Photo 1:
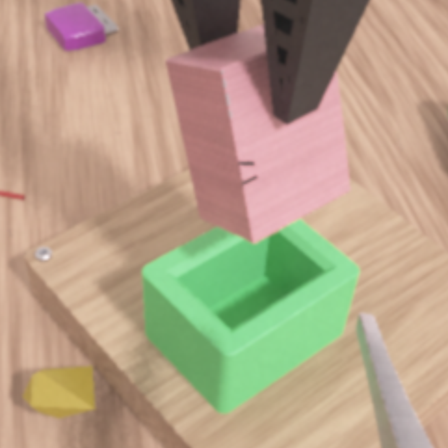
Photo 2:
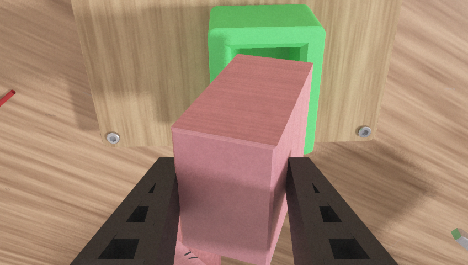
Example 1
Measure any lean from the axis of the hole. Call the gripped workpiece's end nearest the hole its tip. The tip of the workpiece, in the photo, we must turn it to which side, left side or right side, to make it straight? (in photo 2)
left

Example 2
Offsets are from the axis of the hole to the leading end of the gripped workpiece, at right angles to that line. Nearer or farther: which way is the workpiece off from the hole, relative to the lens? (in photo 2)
Nearer

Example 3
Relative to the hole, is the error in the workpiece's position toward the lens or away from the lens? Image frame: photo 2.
Toward the lens

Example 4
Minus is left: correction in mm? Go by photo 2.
-1.3 mm

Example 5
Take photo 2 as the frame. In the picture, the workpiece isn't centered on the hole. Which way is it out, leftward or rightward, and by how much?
Rightward, 1.3 mm
